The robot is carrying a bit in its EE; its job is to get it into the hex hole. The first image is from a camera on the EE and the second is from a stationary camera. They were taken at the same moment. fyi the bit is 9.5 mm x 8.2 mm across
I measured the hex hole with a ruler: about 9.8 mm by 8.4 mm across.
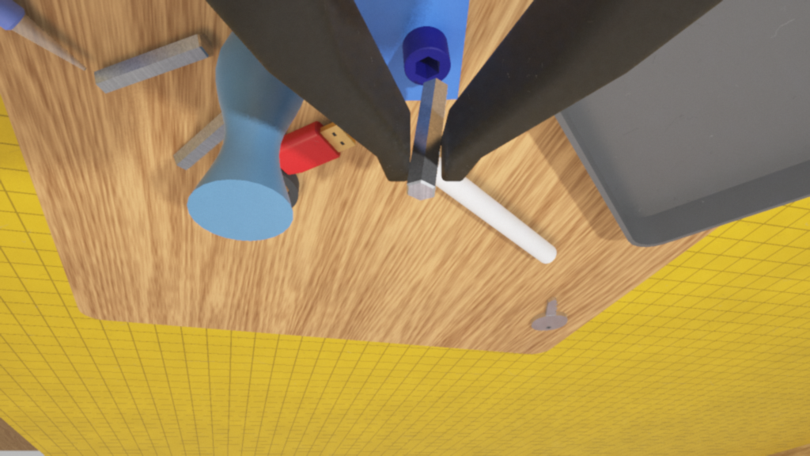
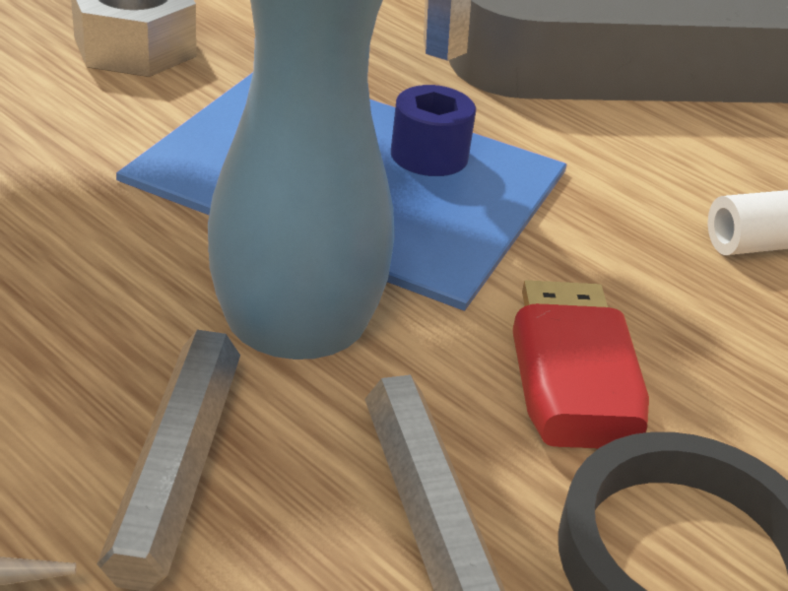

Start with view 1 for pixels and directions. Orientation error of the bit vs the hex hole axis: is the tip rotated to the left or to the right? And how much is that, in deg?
right, 10 deg
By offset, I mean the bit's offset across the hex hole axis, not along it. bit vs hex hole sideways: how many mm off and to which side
1.8 mm, right
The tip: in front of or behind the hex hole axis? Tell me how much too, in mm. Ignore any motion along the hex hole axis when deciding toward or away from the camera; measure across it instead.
in front, 0.2 mm
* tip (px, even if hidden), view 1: (435, 88)
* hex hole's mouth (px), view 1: (427, 67)
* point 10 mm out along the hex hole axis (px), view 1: (429, 86)
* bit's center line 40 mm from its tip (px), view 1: (422, 177)
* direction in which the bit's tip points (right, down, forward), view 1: [0.13, -0.81, 0.58]
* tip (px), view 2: (444, 48)
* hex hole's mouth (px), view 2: (436, 103)
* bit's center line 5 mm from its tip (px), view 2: (446, 27)
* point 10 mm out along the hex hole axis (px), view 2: (442, 58)
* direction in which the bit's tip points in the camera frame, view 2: [-0.02, 0.67, 0.74]
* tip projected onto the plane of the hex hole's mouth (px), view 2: (437, 99)
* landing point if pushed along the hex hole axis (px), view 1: (432, 66)
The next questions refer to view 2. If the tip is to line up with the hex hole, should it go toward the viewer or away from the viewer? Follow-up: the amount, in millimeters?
toward, 1.8 mm
